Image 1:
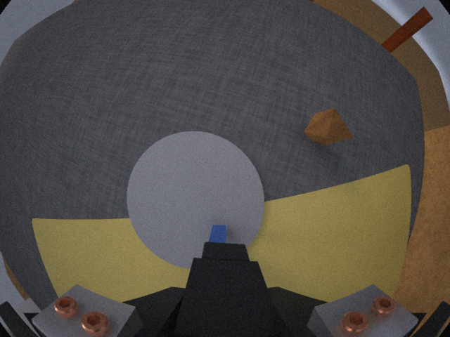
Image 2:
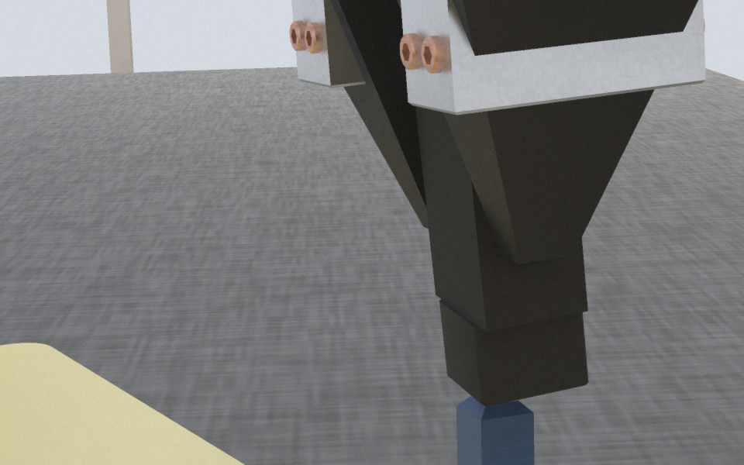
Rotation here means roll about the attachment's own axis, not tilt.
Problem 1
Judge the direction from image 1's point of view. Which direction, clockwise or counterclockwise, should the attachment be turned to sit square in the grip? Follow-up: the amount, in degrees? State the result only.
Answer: Counterclockwise, 5.1°

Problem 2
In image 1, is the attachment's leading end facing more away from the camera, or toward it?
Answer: Away
